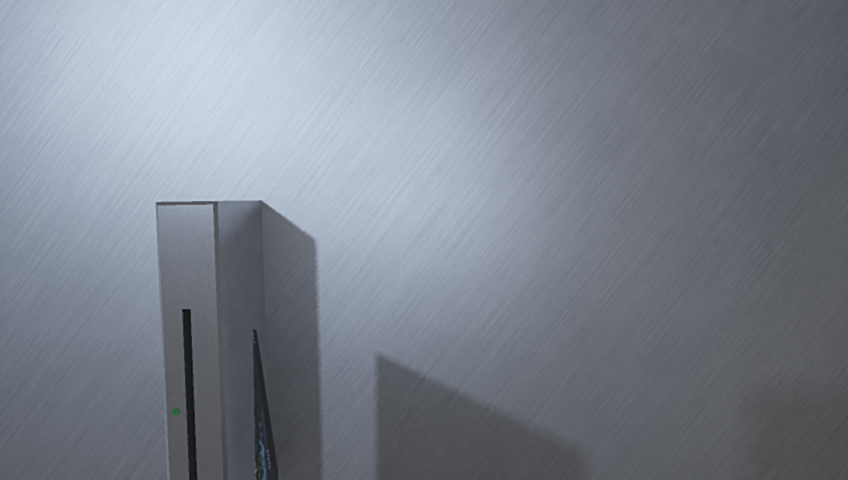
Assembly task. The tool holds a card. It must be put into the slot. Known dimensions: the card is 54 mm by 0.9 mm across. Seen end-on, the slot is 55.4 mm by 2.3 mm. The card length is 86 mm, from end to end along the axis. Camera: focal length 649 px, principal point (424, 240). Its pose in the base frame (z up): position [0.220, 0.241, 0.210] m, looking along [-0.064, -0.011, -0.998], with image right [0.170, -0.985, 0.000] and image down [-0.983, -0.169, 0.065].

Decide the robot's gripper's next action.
Tilt the card's tail end 16 deg left, pivoting on its tip. Shift the card 21.1 mm left and 2.1 mm up in the image. Then push it straight in.

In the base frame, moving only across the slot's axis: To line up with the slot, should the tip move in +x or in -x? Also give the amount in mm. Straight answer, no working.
-x, 1.6 mm

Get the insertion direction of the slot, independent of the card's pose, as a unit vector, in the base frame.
[0.00, 0.00, -1.00]

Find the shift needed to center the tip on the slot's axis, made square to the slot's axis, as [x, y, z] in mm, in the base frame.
[-1.6, 21.2, 0.0]

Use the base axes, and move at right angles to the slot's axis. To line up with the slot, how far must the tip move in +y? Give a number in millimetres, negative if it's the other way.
21.2

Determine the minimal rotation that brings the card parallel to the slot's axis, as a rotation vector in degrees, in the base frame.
[-16, -3, 0]

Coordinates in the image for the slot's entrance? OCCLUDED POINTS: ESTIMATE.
(190, 410)

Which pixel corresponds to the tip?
(256, 436)

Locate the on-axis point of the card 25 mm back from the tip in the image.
(259, 477)

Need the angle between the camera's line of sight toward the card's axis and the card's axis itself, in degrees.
20 deg

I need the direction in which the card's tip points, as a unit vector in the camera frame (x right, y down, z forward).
[-0.28, -0.06, 0.96]

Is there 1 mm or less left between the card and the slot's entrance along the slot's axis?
No

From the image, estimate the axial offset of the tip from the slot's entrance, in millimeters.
13.2 mm

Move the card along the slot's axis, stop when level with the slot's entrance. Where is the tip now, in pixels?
(269, 418)

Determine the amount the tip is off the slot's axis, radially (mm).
21.2 mm
